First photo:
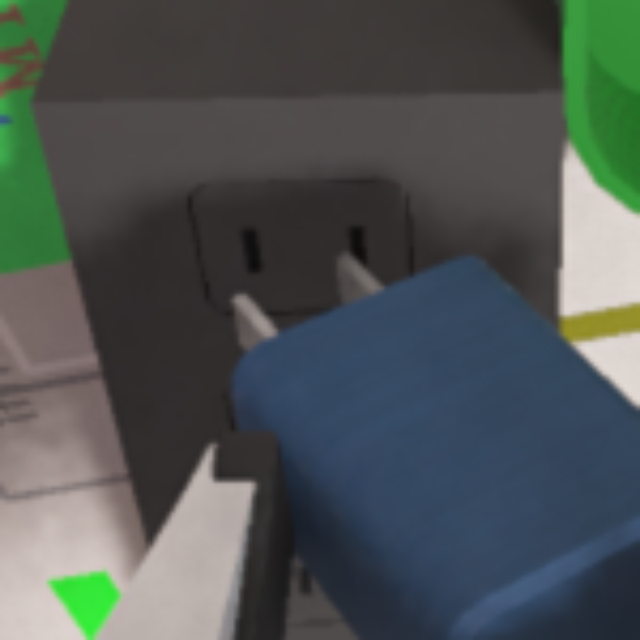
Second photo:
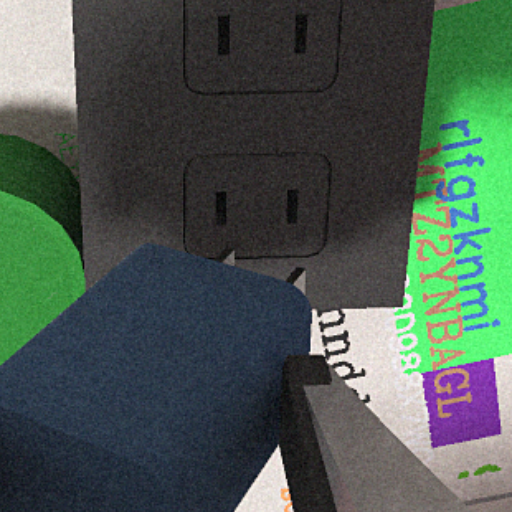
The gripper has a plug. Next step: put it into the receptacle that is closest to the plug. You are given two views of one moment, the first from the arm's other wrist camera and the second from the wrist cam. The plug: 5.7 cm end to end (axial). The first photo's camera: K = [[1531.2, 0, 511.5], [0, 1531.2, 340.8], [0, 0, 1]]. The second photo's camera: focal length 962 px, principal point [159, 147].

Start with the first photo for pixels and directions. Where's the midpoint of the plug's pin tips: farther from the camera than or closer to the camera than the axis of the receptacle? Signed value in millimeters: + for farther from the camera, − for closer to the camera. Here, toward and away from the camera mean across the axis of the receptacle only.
-4.9

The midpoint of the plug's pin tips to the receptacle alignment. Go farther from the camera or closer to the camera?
Farther

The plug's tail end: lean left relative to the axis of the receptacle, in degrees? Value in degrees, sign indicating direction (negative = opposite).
-32

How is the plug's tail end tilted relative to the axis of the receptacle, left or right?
Right

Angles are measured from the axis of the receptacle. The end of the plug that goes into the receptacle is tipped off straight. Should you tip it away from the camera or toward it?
toward

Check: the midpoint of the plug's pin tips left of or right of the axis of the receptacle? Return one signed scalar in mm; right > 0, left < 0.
-0.8

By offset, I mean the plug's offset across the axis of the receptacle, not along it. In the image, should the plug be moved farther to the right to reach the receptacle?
Yes
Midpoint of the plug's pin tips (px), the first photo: [292, 295]
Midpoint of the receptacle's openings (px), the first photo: [304, 249]
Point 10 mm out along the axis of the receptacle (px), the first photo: [298, 304]
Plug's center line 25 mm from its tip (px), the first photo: [408, 425]
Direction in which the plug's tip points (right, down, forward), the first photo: [-0.56, -0.54, 0.63]
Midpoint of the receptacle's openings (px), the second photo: [256, 207]
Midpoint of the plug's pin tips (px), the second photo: [265, 272]
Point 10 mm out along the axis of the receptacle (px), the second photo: [264, 234]
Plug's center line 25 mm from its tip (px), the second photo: [193, 354]
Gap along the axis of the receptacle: 14.1 mm
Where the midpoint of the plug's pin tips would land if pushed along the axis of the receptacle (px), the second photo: [254, 232]
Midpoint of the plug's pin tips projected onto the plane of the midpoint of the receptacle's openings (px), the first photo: [302, 216]

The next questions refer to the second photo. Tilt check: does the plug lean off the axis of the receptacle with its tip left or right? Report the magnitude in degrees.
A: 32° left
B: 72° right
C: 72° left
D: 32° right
D

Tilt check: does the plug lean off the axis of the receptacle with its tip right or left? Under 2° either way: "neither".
Right
